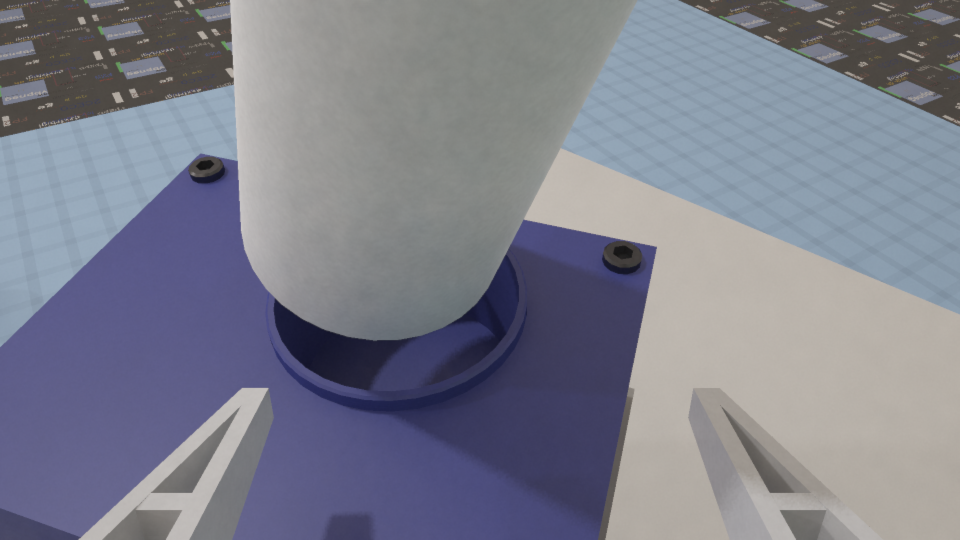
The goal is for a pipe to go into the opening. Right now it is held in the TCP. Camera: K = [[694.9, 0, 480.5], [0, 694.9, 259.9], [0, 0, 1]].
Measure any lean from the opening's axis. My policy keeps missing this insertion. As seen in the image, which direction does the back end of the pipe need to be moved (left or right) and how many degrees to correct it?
Left, 12 degrees
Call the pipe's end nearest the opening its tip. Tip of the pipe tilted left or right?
Left
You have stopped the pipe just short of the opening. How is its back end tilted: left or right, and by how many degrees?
Right, 12°
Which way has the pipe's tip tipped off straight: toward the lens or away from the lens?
Away from the lens, by 15°.
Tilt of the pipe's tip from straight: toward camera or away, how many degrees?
Away, 15°
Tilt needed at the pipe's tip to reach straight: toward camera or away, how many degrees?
Toward, 15°
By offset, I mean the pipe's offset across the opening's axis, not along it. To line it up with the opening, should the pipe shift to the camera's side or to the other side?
the camera's side
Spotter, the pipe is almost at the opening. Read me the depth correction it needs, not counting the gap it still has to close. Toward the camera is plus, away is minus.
+2.3 mm
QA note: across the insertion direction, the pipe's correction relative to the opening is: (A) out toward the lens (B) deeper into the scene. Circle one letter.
A
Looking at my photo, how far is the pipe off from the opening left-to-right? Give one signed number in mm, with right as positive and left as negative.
-1.9 mm
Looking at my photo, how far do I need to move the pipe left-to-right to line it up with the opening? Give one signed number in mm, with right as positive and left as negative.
+1.9 mm
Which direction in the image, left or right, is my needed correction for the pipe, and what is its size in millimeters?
Right, 1.9 mm
